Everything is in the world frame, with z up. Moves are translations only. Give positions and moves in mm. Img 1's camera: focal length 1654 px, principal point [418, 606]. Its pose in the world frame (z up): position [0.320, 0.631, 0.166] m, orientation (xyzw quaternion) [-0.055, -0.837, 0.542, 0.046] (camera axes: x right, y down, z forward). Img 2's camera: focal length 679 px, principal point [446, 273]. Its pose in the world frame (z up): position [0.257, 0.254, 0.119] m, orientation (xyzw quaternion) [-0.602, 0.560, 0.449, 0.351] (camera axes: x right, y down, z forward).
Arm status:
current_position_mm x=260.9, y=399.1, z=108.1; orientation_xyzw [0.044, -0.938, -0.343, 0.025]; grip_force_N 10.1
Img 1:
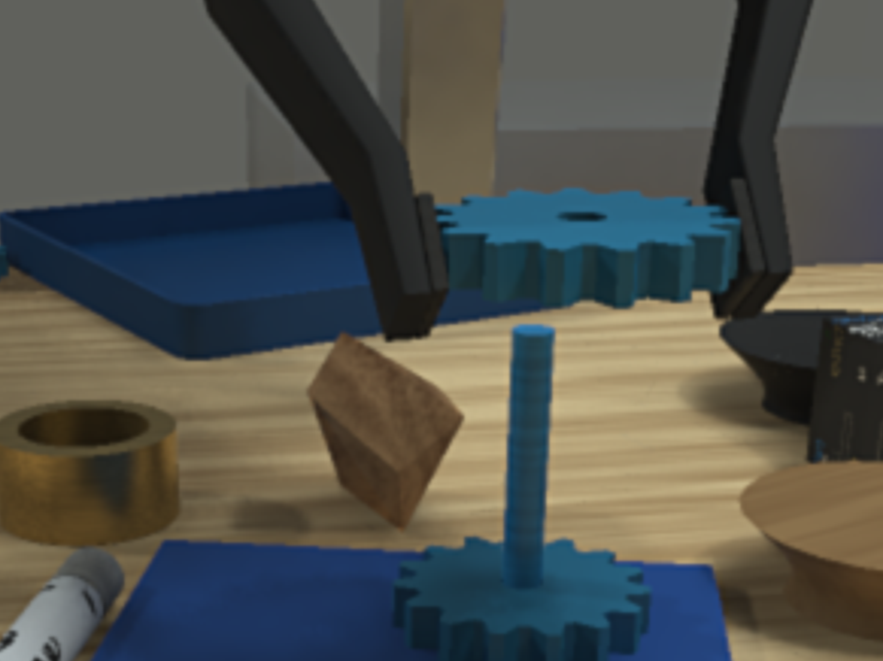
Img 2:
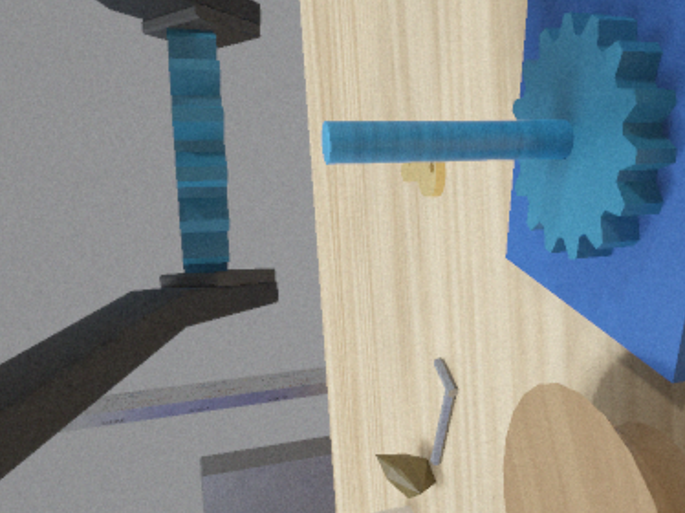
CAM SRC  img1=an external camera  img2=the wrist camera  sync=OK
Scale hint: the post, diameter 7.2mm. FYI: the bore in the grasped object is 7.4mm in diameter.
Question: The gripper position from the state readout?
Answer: x=260.9, y=399.1, z=108.1
